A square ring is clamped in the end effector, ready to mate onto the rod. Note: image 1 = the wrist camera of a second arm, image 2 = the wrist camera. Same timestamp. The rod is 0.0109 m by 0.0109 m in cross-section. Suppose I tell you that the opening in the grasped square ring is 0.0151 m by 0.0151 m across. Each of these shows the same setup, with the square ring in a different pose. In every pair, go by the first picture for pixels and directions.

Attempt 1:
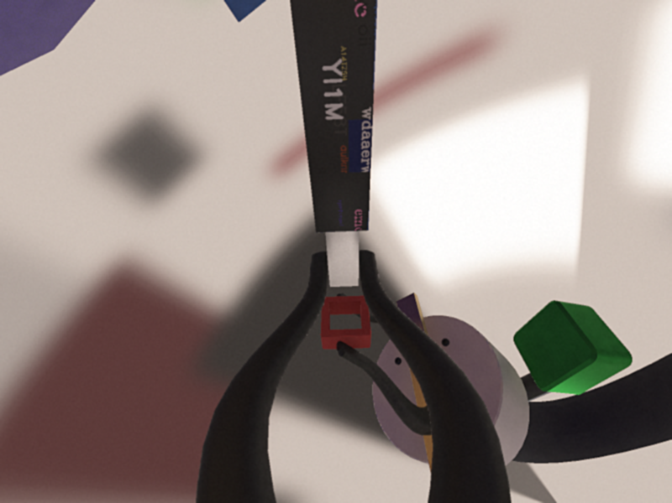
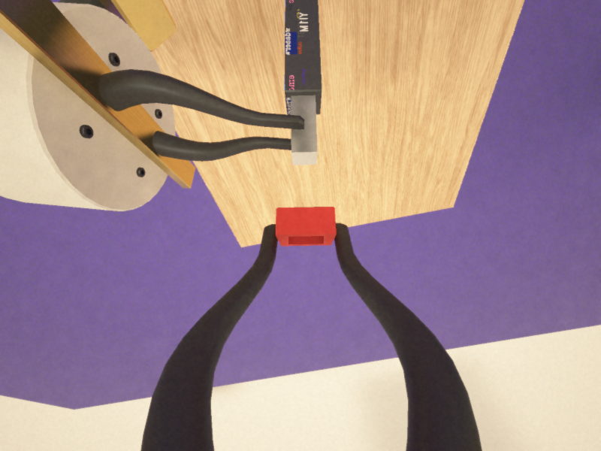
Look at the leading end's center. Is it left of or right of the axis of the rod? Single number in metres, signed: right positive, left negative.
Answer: 0.000

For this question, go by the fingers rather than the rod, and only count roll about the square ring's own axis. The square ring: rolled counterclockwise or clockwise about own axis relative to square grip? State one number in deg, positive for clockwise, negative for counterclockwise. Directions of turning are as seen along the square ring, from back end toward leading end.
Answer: 0

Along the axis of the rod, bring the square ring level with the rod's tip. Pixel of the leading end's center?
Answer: (343, 275)

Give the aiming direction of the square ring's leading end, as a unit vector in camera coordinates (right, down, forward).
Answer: [-0.04, -0.75, -0.66]

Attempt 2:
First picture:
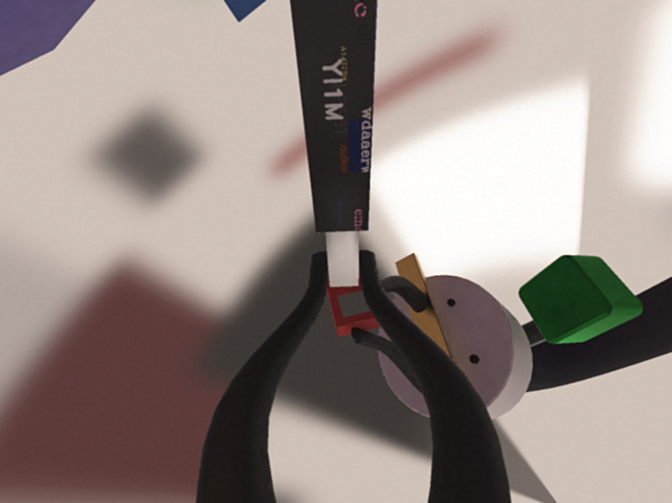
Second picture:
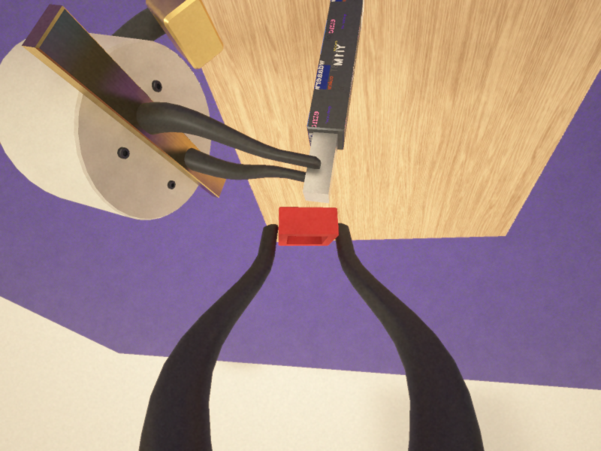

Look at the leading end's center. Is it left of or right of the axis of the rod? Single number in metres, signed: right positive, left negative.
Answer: 0.005

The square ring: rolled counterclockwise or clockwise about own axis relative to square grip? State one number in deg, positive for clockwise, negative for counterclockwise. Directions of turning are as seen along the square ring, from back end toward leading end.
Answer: 6

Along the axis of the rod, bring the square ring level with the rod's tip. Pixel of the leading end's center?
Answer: (356, 280)

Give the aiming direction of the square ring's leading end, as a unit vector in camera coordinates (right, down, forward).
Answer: [-0.04, -0.62, -0.78]

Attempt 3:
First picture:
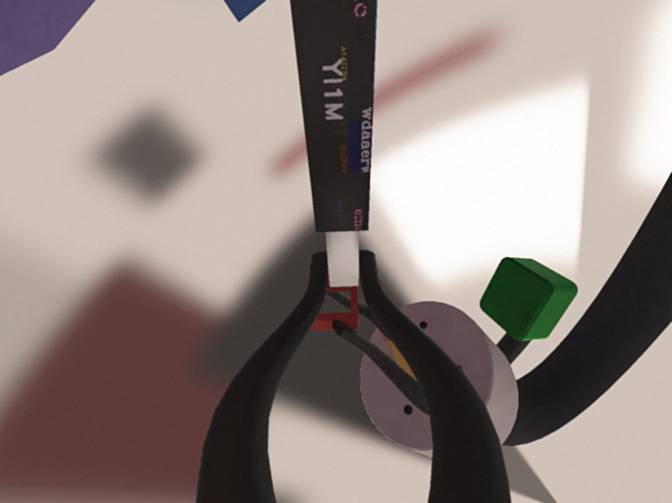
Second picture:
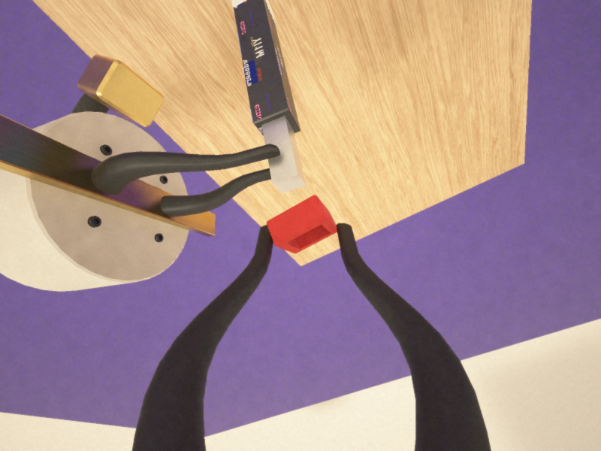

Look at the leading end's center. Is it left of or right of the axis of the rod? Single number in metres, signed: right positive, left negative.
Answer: -0.005

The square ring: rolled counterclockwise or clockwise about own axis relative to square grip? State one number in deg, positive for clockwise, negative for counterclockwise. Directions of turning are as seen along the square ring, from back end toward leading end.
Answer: -20

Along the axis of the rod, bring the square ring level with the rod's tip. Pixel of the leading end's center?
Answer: (330, 276)

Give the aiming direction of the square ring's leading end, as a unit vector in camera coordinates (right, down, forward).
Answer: [-0.03, -0.60, -0.80]

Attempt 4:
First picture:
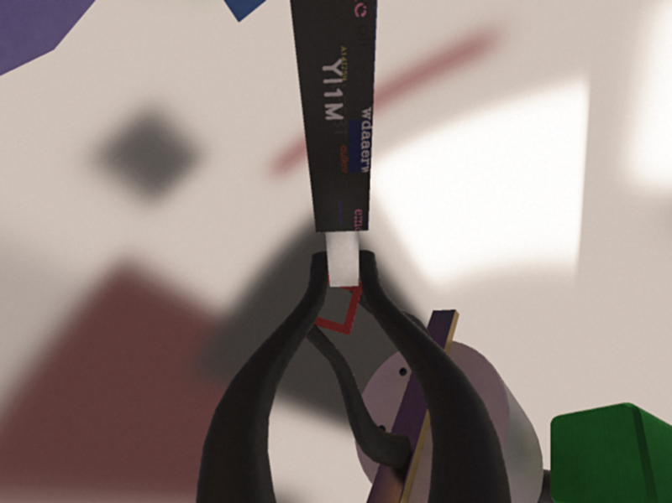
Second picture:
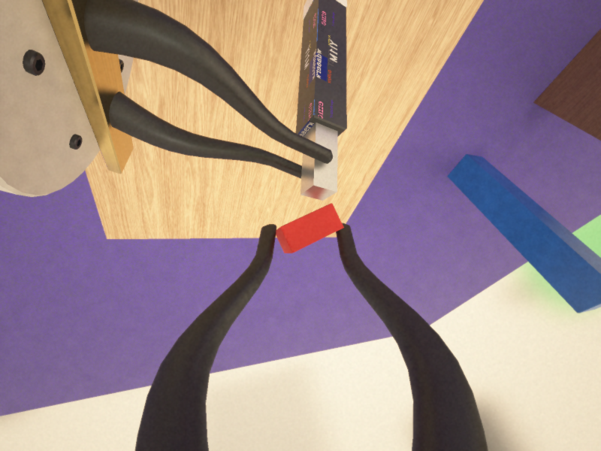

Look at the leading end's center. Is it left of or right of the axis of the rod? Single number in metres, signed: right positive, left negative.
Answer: -0.006

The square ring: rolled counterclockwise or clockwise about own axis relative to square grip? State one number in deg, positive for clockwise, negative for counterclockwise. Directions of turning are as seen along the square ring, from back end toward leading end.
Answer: 14

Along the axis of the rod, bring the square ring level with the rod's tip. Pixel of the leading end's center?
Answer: (329, 284)

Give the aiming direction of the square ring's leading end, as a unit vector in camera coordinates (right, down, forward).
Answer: [-0.01, -0.28, -0.96]

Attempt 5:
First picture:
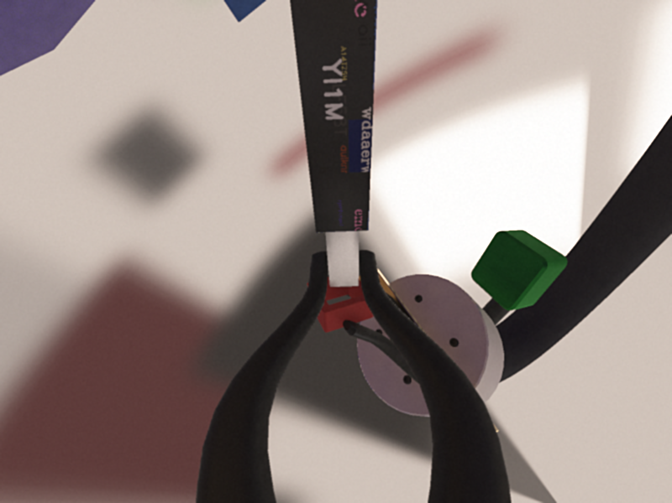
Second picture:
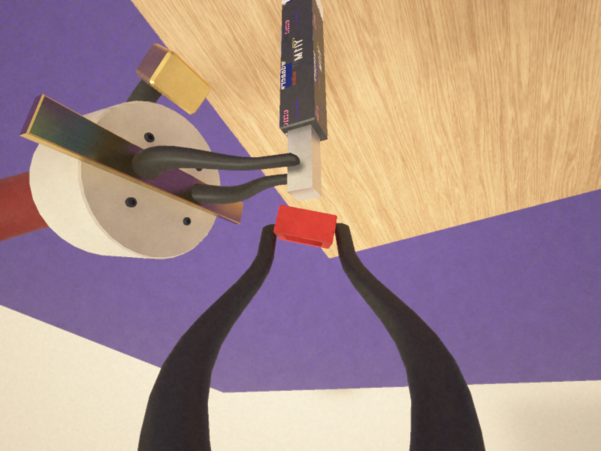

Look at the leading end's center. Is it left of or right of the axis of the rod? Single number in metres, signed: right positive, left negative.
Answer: -0.002

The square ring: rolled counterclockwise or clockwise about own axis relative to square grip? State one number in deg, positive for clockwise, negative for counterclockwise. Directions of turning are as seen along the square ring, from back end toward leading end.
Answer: -1

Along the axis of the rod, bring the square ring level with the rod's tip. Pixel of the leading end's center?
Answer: (338, 275)

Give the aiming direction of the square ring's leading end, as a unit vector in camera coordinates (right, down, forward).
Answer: [-0.03, -0.88, -0.47]
